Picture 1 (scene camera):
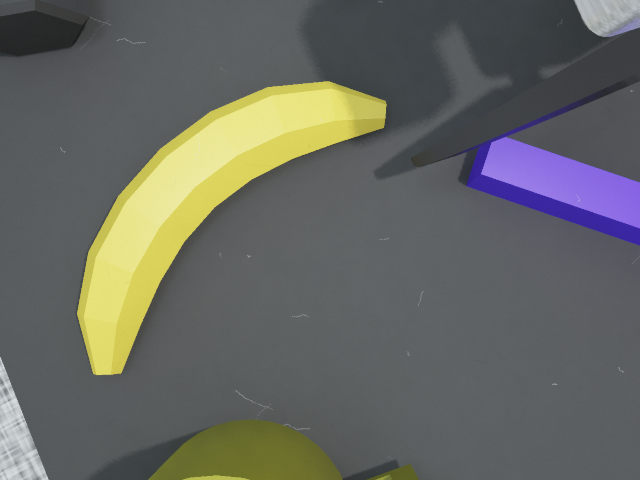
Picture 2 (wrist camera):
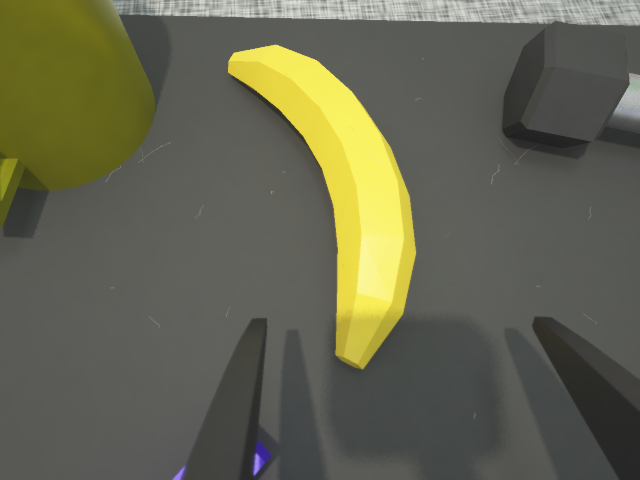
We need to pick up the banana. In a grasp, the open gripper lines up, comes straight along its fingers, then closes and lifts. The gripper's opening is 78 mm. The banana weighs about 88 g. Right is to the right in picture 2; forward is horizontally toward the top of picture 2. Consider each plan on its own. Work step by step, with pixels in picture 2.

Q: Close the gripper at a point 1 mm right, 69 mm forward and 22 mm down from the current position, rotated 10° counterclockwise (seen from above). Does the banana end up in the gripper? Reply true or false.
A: Open fingertips: (282, 176) and (469, 148)
Their height above the table: 29 mm
Way in: clear.
The fingers overlap it by 1 mm from their tips.
They meet a corner or a slope.
That's too steep for friction to hold.
Answer: false

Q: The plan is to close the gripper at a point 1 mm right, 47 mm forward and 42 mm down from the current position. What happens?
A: Open fingertips: (281, 232) and (464, 232)
Their height above the table: 10 mm
Way in: clear.
The fingers overlap it by 27 mm from their tips.
Width at the pads: 31 mm
Once gripped, the pads press on it head-on.
Weight: about 88 g
Center of mass: (339, 164)
The pads can hold that.
Answer: It's held firmly, and lifts cleanly.

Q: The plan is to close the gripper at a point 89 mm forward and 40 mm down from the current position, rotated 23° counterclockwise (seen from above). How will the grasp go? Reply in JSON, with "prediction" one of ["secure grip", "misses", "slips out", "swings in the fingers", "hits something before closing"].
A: Open fingertips: (289, 176) and (440, 121)
Their height above the table: 11 mm
Way in: clear.
The fingers overlap it by 30 mm from their tips.
Width at the pads: 33 mm
Once gripped, the pads press on it head-on.
Weight: about 88 g
Center of mass: (339, 164)
The pads can hold that.
Answer: {"prediction": "secure grip"}
